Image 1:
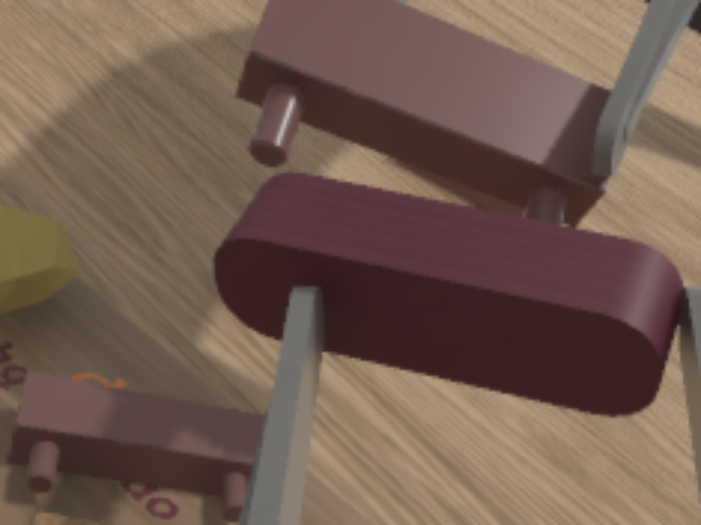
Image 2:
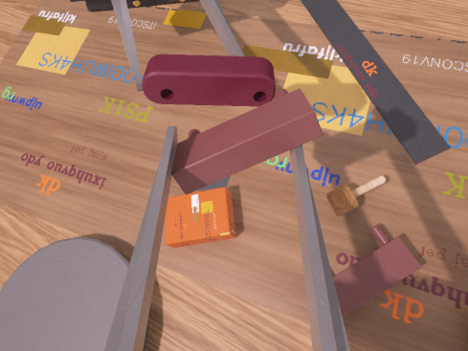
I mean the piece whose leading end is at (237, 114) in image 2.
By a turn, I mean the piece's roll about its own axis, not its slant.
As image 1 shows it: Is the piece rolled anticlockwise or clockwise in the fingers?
Clockwise
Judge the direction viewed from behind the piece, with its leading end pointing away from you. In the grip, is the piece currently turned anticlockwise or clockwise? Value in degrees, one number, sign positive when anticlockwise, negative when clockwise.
25.6
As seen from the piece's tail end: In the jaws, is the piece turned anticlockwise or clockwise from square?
Anticlockwise
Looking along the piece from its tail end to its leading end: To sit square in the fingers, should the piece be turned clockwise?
Yes
